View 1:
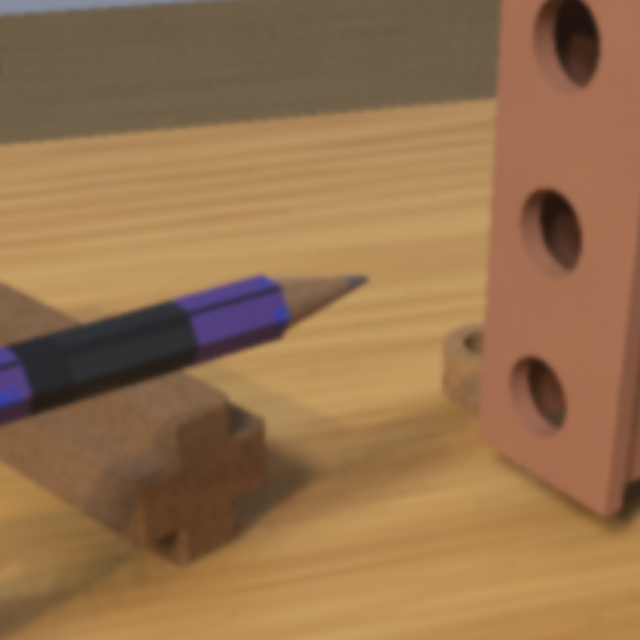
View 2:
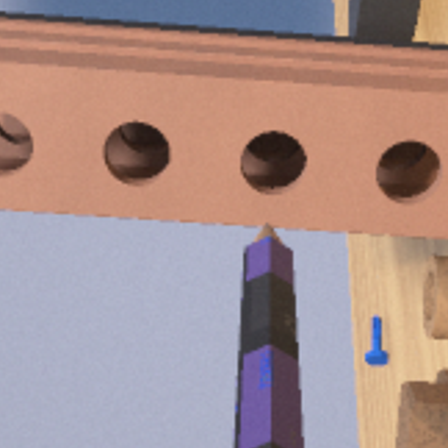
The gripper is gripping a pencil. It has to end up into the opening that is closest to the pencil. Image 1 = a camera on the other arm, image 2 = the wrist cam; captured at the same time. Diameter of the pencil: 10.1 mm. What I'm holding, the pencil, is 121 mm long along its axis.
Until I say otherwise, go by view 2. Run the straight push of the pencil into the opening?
Yes. It's lined up and straight, so push it straight in.
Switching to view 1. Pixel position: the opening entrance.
(550, 233)
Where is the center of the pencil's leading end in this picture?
(366, 279)
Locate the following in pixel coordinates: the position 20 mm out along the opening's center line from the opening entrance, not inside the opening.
(460, 259)
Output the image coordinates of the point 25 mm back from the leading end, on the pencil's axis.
(230, 319)
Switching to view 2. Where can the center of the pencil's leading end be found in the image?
(267, 225)
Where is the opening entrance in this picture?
(273, 163)
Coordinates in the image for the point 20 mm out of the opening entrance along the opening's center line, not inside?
(274, 192)
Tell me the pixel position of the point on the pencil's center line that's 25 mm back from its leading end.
(267, 278)
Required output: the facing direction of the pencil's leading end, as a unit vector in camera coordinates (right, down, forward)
[-0.01, -0.32, 0.95]
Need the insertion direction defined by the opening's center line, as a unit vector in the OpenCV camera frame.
[-0.01, -0.32, 0.95]
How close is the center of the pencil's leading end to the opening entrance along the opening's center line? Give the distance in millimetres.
39 mm
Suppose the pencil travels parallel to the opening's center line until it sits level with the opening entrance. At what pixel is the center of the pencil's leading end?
(267, 163)
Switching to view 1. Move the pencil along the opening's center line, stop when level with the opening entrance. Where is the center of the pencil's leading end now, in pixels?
(550, 224)
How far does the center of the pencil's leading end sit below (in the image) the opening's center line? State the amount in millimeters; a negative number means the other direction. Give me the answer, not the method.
-1
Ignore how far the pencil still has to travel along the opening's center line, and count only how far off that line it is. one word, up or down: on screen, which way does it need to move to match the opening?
down
